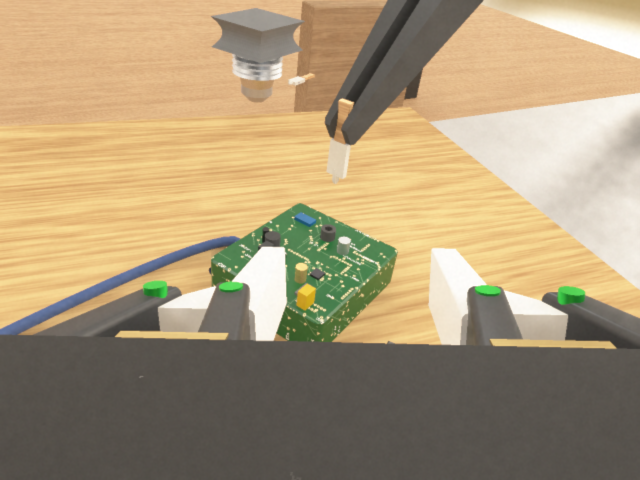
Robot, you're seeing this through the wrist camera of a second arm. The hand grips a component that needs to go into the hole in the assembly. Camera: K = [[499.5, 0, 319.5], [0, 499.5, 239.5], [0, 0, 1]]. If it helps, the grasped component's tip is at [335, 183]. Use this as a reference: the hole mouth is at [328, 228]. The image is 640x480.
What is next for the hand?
It's lined up and straight, so slide it straight in.
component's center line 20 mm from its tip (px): [340, 144]
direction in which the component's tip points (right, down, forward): [-0.10, 0.80, 0.59]
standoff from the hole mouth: 26.4 mm
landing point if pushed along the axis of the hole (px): [328, 228]
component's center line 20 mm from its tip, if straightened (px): [340, 144]
